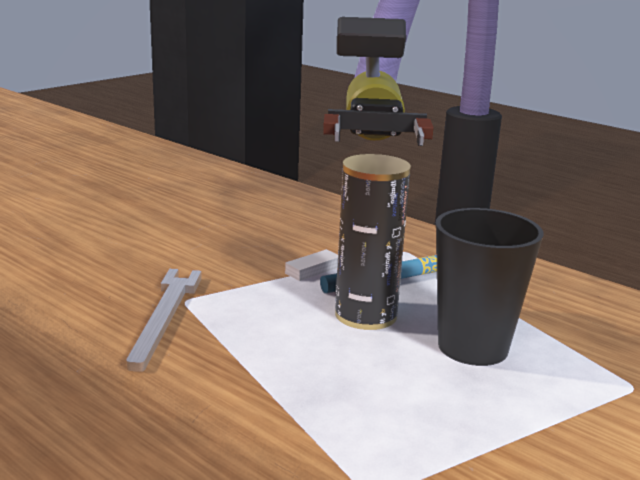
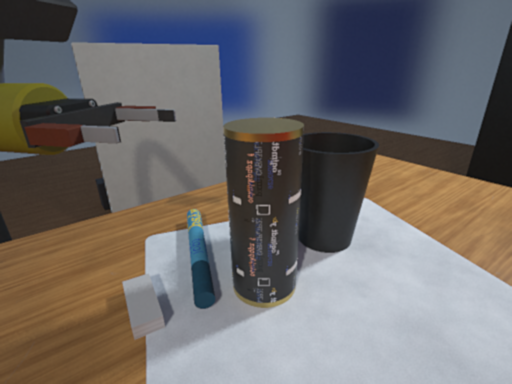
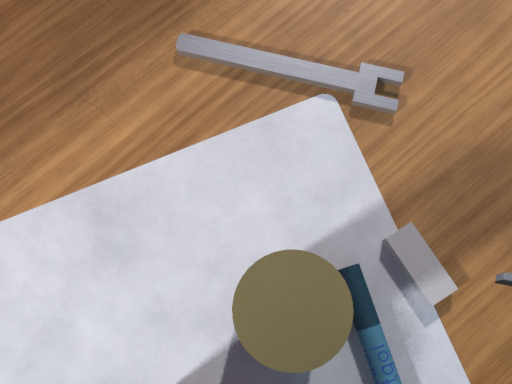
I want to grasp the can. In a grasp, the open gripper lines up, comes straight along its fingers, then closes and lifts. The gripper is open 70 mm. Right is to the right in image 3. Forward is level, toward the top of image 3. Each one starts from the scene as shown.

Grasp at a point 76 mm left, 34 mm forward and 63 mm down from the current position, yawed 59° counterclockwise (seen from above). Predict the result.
It slips out as the fingers close.

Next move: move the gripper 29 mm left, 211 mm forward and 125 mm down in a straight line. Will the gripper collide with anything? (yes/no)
yes

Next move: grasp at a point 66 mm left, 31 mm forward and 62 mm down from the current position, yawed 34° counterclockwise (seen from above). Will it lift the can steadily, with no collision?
No

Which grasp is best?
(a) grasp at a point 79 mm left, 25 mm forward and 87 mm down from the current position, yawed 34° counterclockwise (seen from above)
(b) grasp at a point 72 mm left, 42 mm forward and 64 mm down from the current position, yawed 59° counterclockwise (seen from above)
(a)

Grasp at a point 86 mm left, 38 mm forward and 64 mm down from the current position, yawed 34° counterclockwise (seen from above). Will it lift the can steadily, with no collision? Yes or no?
No

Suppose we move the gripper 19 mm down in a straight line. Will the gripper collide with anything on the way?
No.

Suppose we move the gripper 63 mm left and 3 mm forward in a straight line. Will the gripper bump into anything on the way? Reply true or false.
false

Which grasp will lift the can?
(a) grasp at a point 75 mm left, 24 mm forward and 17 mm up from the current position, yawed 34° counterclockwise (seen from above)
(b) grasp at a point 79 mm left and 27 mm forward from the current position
(b)

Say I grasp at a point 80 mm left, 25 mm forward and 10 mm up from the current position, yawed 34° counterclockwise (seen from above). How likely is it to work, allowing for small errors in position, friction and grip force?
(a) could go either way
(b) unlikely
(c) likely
a

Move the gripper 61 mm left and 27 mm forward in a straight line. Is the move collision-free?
Yes.

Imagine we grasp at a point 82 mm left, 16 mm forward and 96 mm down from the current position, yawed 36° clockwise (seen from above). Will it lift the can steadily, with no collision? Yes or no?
No
